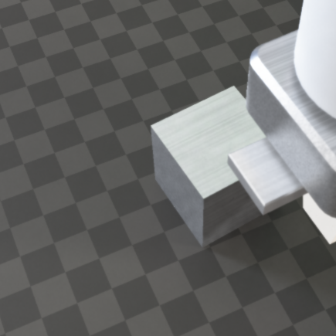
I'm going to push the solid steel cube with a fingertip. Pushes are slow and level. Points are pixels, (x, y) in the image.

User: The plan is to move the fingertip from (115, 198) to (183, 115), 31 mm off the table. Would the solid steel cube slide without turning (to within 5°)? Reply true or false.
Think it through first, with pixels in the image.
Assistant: In the image, it goes mostly up.
The center of mass is at (218, 166). Projected to the push's height, it's at (218, 153).
The push's line passes left of the center of mass.
Pushing up, left of the center of mass, turns it clockwise.
Answer: false
